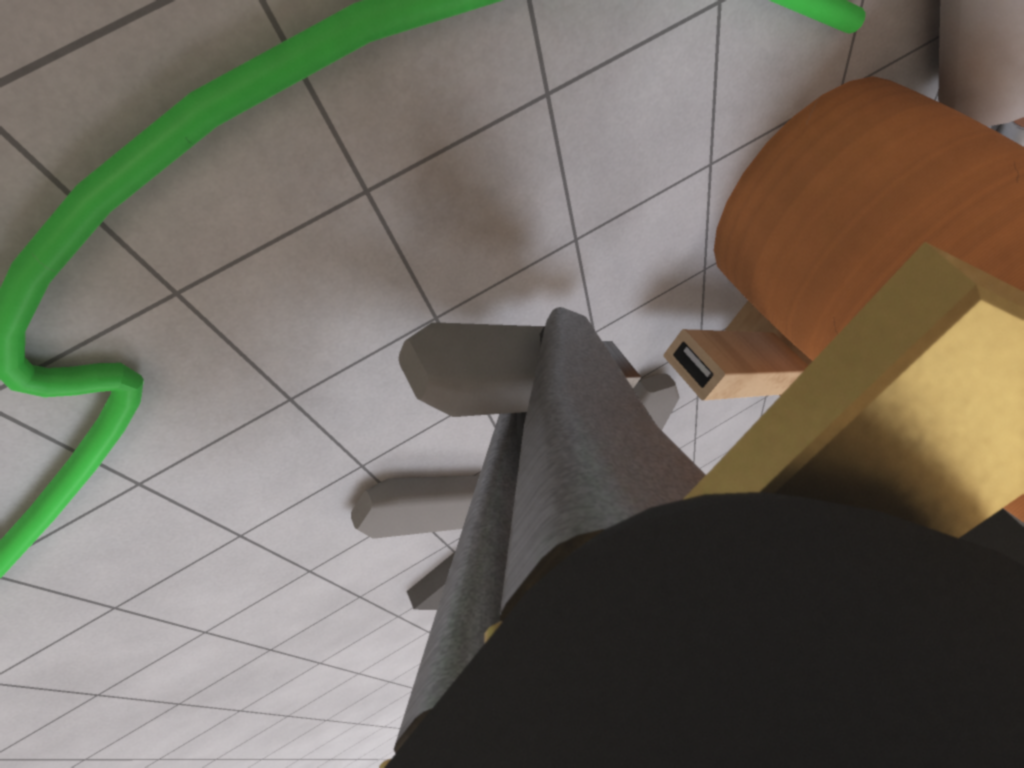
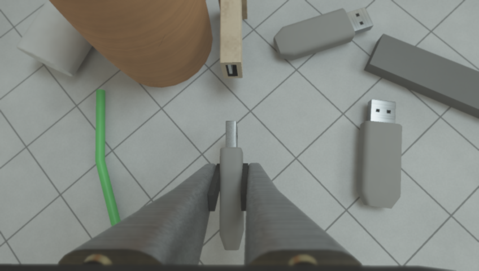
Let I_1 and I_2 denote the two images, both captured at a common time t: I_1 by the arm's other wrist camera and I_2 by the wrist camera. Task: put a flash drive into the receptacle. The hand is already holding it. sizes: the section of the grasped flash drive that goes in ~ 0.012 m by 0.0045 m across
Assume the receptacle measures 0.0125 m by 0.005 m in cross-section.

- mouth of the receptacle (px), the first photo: x=692, y=364
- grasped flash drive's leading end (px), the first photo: x=621, y=365
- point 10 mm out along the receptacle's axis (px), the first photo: x=667, y=364
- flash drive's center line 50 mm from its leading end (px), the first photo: x=425, y=369
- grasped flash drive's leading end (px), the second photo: x=232, y=124
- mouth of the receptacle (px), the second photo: x=232, y=70
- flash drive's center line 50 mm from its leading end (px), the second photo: x=232, y=241
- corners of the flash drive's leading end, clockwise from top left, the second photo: x=225, y=120, x=236, y=120, x=237, y=127, x=228, y=127
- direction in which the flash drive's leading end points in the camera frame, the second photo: [-0.01, -0.98, 0.20]
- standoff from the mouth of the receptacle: 26.0 mm
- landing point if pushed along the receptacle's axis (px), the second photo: x=231, y=70
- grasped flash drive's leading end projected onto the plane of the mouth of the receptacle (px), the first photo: x=693, y=364
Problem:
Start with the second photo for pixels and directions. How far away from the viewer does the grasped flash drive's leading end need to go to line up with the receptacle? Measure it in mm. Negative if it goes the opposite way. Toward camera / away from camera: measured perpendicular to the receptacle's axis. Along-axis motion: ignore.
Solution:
0.1
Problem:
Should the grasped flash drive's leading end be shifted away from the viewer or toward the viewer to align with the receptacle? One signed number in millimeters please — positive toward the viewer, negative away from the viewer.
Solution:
-0.1
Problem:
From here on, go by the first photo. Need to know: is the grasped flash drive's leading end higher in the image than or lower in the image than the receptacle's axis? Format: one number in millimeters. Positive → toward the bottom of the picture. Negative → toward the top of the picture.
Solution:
0.0
